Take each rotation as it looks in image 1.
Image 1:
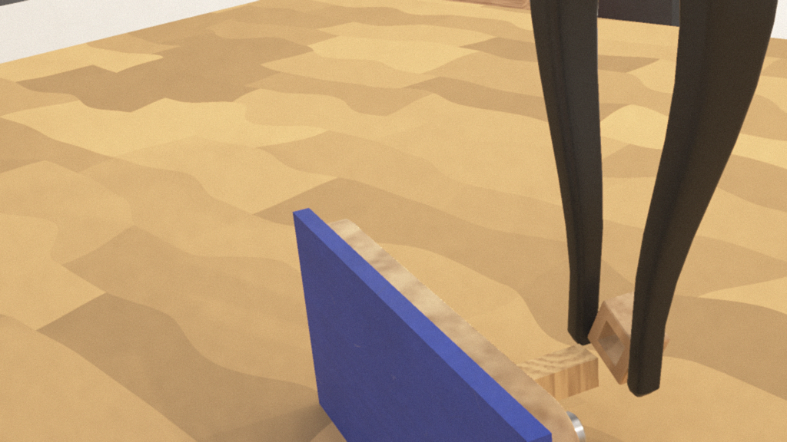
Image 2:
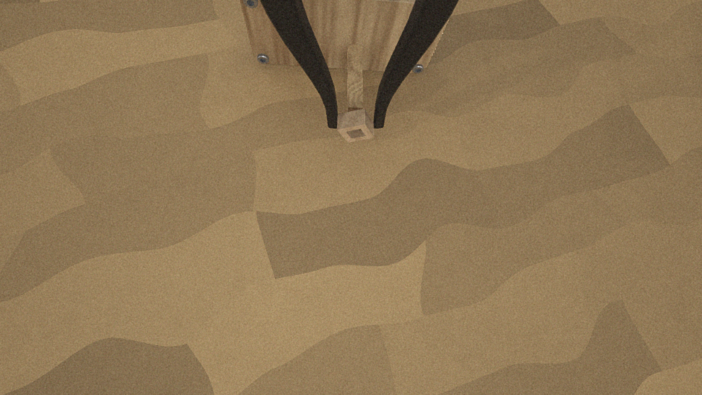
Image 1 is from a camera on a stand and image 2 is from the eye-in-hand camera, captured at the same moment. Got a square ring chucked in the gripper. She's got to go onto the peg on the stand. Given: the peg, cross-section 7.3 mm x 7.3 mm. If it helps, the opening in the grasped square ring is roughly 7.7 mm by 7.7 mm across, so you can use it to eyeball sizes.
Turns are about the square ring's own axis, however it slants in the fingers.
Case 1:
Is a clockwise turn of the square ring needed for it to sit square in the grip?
No
